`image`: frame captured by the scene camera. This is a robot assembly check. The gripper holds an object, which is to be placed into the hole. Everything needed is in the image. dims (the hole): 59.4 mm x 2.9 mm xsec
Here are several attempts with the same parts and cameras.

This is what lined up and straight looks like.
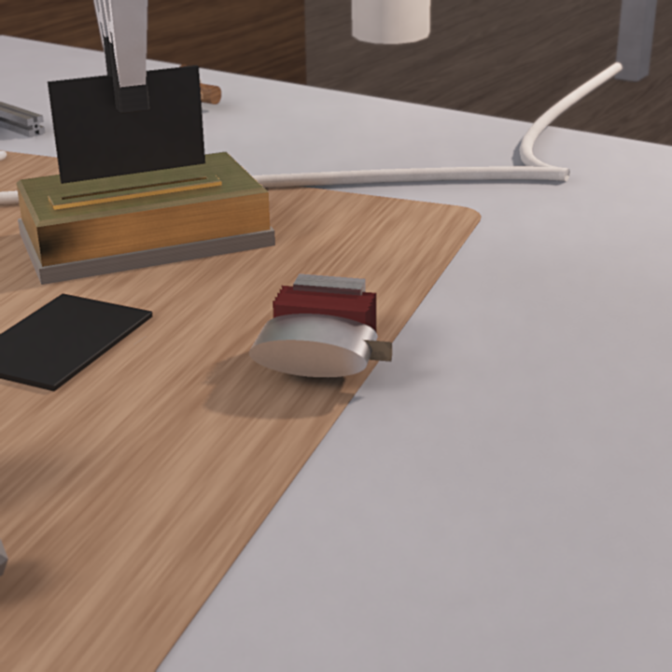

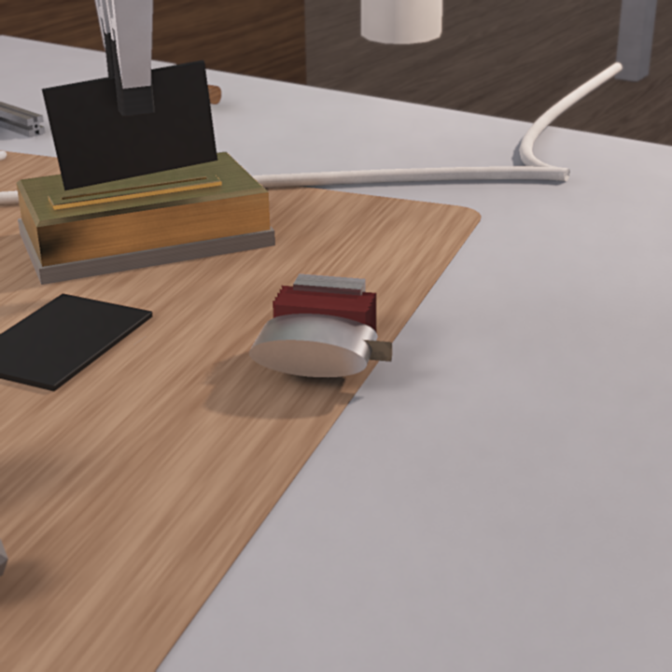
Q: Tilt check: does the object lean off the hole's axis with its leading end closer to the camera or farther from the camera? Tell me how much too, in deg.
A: 8.4° farther

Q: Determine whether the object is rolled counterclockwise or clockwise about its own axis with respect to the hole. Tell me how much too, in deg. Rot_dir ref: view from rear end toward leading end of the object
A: 4.7° clockwise

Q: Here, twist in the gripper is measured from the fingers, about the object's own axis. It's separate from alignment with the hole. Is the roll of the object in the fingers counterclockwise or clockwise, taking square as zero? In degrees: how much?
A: 5.1° clockwise

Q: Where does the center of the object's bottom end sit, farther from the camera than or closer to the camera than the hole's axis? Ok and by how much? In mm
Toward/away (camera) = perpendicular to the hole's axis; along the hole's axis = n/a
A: 25 mm closer

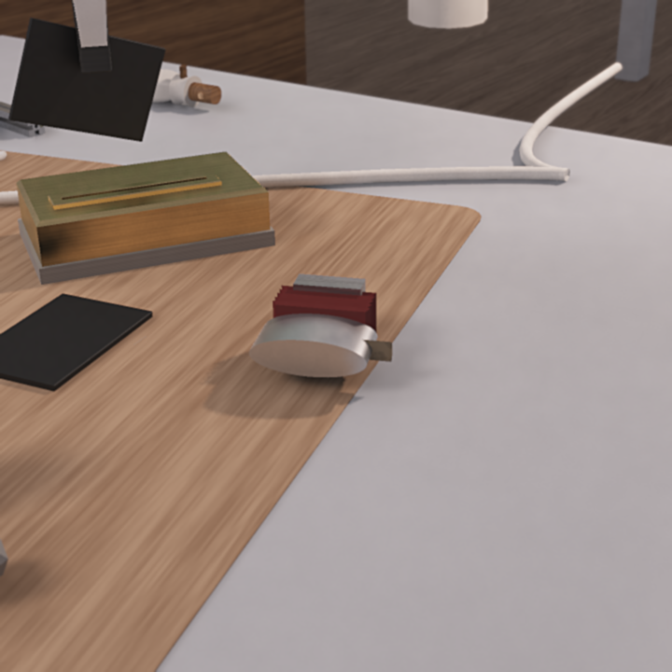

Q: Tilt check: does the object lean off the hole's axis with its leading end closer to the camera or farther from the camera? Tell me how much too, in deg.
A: 4.8° closer

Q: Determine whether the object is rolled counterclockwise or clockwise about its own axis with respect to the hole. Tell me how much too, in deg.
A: 13.5° counterclockwise

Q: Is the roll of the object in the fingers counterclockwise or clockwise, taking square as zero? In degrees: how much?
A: 20.5° counterclockwise

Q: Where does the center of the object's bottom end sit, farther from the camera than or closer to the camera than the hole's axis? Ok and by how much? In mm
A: 18 mm farther

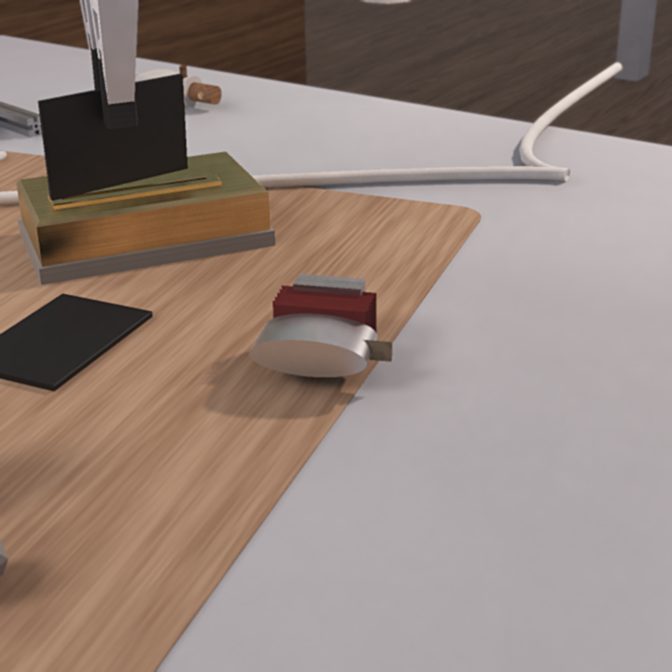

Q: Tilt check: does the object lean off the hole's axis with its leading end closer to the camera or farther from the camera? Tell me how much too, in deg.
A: 5.4° farther

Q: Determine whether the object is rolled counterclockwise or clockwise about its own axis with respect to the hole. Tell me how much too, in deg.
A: 11.5° counterclockwise

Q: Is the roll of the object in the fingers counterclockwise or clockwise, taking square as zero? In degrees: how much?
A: 11.5° counterclockwise

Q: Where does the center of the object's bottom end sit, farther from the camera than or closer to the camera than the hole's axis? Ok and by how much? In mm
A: 3 mm closer

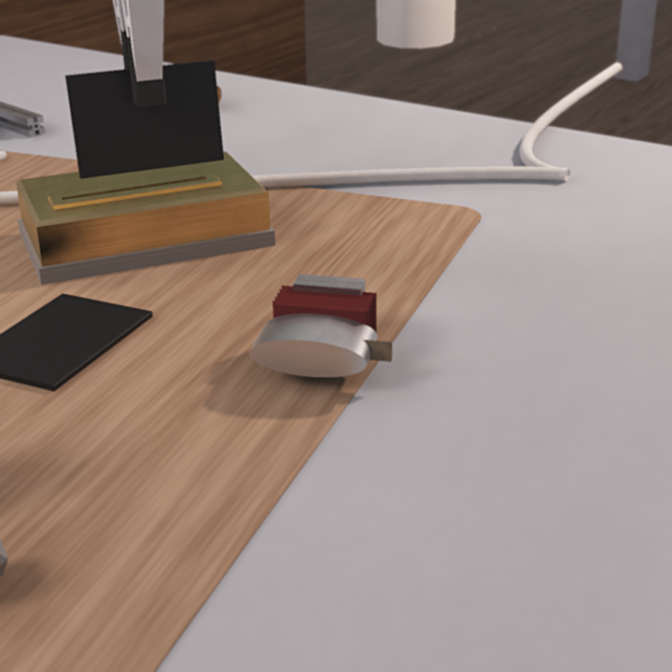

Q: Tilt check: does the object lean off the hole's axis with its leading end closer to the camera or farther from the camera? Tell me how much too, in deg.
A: 7.7° closer

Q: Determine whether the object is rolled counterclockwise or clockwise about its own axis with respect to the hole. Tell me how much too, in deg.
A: 1.7° clockwise

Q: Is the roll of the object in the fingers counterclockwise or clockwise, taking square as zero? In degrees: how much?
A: 0.0°

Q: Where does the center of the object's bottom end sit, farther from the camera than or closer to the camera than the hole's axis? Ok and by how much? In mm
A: 1 mm farther

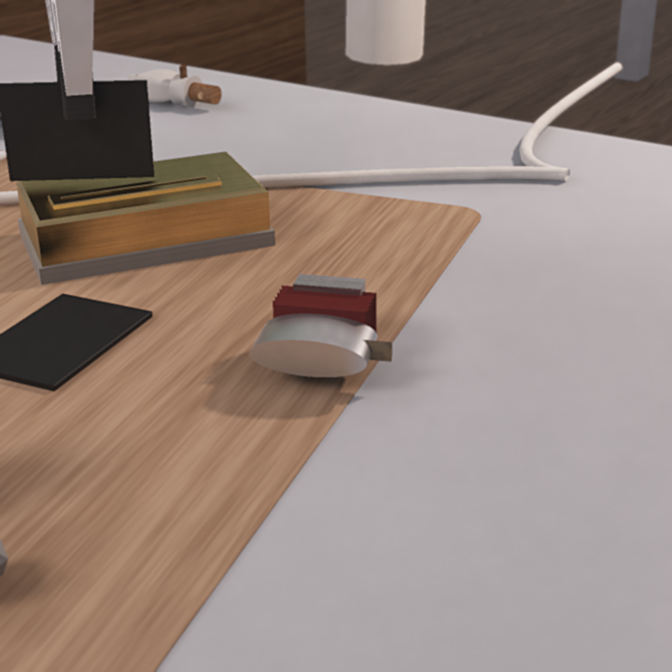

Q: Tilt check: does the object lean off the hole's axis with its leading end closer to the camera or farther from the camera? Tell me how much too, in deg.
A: 0.2° closer

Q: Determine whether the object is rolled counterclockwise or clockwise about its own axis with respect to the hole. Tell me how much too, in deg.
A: 17.5° clockwise

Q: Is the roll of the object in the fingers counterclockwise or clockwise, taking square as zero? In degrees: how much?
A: 14.8° clockwise

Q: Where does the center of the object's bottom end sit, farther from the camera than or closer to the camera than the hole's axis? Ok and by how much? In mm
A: 15 mm farther

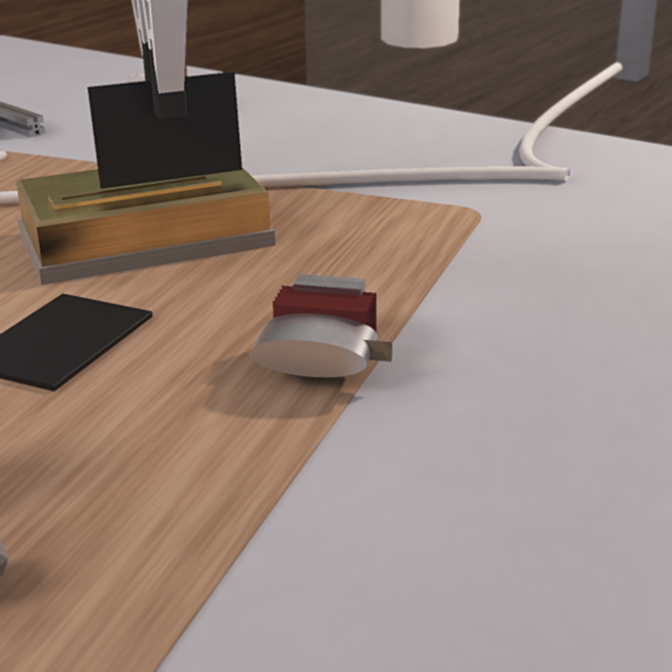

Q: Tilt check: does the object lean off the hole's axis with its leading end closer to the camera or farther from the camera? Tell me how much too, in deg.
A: 5.7° closer

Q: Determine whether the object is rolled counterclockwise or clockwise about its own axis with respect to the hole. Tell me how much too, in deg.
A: 1.2° clockwise

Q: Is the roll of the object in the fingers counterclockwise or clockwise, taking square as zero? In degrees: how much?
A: 0.0°

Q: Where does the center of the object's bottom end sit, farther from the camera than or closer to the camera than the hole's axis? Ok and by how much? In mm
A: 2 mm farther

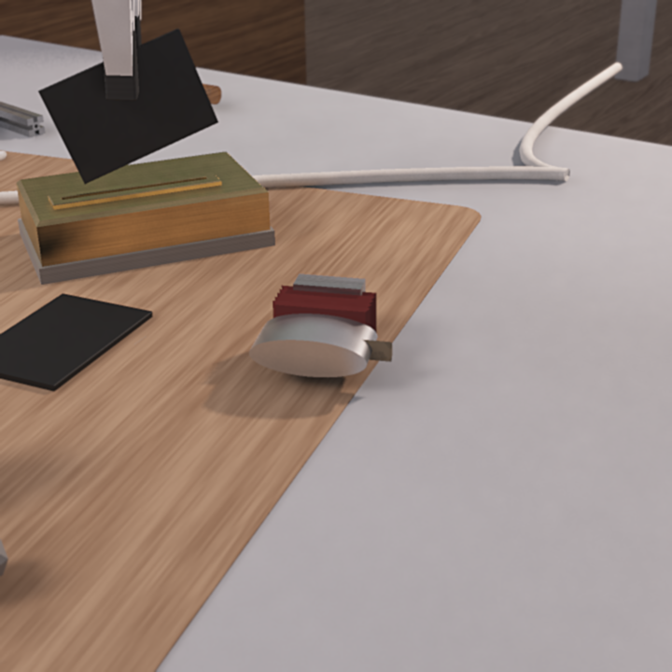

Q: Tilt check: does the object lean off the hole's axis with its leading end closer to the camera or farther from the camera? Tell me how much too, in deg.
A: 0.5° farther

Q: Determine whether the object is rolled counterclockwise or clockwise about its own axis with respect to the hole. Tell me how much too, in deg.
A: 3.1° clockwise

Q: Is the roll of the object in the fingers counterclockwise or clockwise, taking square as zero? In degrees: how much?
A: 20.2° counterclockwise
